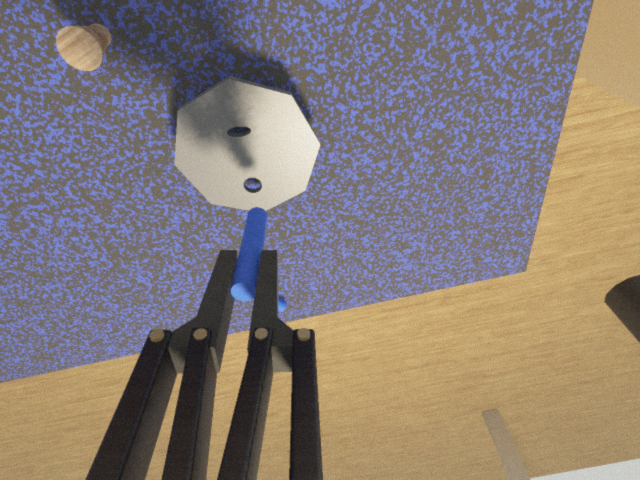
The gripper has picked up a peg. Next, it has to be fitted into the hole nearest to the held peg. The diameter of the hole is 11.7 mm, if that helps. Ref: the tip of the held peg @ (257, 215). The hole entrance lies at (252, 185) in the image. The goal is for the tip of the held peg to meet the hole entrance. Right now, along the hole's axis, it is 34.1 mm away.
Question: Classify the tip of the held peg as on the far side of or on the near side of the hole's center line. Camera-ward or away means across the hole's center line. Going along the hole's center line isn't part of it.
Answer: Near side
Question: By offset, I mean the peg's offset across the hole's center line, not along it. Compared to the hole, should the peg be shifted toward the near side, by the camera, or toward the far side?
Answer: Toward the far side, 2.3 mm.
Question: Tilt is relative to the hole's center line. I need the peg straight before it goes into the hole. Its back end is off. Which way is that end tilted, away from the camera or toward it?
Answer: Toward the camera.
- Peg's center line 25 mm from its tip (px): (252, 243)
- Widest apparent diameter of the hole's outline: 19 px
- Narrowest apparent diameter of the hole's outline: 16 px
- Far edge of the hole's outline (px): (252, 193)
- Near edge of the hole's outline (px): (253, 177)
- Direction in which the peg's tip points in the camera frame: [-0.03, -0.61, 0.79]
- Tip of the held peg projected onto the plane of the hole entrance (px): (258, 182)
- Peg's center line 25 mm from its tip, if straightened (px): (256, 245)
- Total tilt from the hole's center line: 5°
